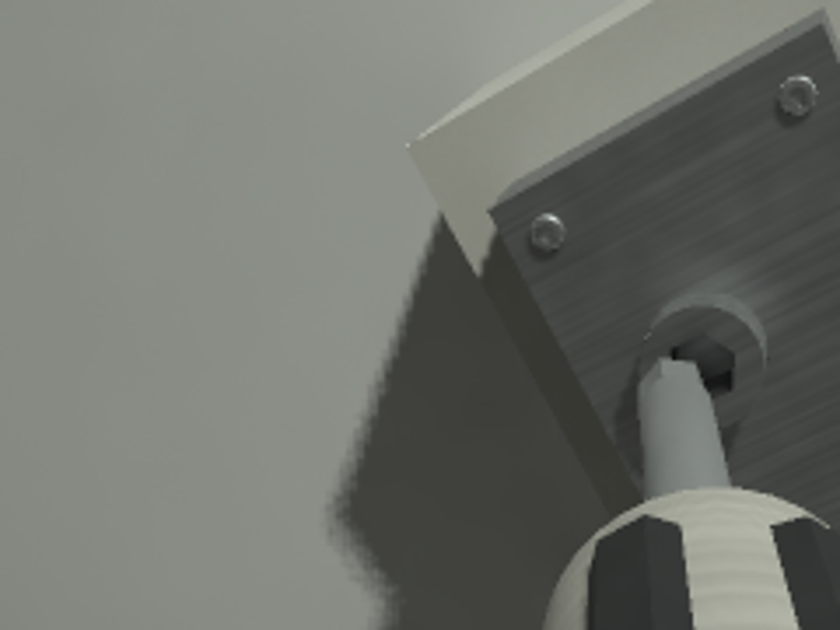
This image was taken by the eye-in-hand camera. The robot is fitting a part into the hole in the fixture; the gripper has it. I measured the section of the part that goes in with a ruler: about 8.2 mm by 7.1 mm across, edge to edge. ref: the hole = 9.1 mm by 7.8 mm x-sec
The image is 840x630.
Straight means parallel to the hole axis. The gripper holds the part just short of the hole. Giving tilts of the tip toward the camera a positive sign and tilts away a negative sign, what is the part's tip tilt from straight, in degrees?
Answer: -6°

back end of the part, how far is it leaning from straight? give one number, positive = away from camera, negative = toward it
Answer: -6°

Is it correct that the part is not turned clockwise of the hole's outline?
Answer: Yes

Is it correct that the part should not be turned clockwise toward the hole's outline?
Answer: No

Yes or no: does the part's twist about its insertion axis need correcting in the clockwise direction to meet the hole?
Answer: Yes

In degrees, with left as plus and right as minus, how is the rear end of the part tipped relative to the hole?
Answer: -6°

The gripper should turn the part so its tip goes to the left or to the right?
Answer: So the tip goes to the right.

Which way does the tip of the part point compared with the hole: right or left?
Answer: Left

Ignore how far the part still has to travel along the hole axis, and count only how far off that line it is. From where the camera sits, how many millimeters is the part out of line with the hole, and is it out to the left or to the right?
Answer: 2.7 mm, to the left

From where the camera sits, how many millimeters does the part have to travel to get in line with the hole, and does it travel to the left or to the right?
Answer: 2.7 mm, to the right

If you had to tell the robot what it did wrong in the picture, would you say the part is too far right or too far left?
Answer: I'd say it's too far left.
